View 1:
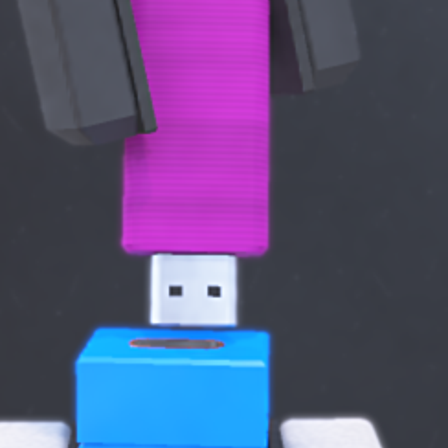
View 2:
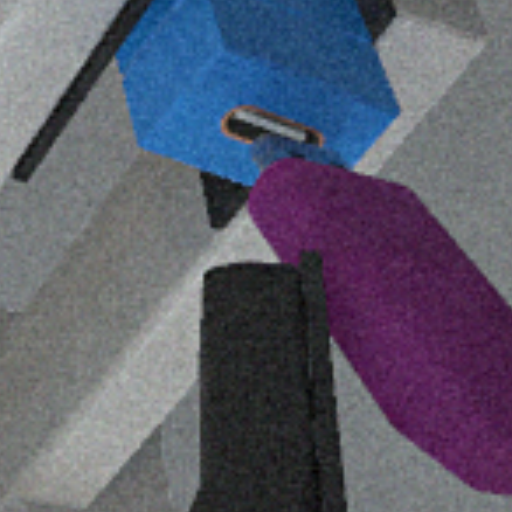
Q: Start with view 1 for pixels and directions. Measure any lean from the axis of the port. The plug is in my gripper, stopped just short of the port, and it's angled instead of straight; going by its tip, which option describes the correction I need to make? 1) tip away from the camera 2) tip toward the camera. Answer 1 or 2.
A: 1
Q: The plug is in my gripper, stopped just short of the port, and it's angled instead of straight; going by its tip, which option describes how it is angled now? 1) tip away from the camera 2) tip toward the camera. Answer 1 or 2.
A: 2
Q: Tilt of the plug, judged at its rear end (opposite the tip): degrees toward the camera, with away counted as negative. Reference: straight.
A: -15.6°
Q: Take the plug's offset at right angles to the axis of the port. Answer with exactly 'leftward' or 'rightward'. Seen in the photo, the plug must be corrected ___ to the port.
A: leftward
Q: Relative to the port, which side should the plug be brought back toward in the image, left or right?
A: Left
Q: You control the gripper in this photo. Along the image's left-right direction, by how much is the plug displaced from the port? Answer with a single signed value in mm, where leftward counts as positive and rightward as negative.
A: -2 mm
